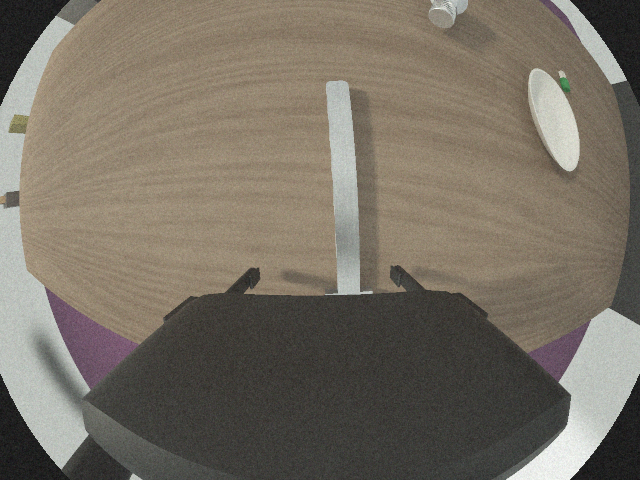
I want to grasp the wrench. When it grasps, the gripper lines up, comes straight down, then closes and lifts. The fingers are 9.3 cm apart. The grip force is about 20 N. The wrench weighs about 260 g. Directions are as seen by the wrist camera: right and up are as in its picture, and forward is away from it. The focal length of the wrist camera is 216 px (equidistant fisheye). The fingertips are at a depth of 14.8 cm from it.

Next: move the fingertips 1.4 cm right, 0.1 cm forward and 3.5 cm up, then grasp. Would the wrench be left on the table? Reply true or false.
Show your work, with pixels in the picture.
Open fingertips: (278, 223) and (406, 222)
Their height above the table: 0.5 cm
Way in: clear.
The fingers overlap it by 0.4 cm from their tips.
Width at the pads: 1.5 cm
Once gripped, the pads press on it head-on.
Weight: about 260 g
Center of mass: (346, 223), 0.0 cm horizontally from the middle of where it's gripped
The pads can hold that.
Answer: false

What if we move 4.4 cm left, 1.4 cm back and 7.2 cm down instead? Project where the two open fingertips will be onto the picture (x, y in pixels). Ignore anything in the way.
(209, 361) and (328, 372)

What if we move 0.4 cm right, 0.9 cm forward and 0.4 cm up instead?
(267, 265) and (391, 263)

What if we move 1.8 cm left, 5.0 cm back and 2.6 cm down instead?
(209, 332) and (384, 337)
